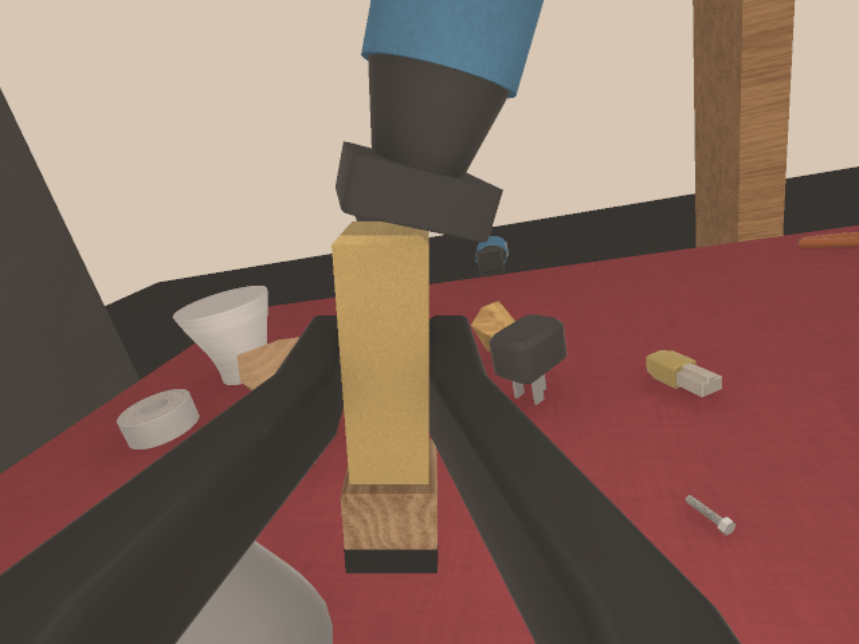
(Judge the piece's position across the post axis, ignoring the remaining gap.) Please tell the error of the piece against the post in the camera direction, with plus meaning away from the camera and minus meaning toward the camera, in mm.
-17.6 mm
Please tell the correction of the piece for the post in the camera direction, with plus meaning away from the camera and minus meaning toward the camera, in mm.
+17.6 mm
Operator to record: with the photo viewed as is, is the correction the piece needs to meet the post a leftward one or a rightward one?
Leftward
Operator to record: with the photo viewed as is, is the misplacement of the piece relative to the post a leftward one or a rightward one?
Rightward
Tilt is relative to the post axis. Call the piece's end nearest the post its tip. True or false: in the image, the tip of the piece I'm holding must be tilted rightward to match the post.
True
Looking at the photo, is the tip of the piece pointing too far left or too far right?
It's pointing too far left.
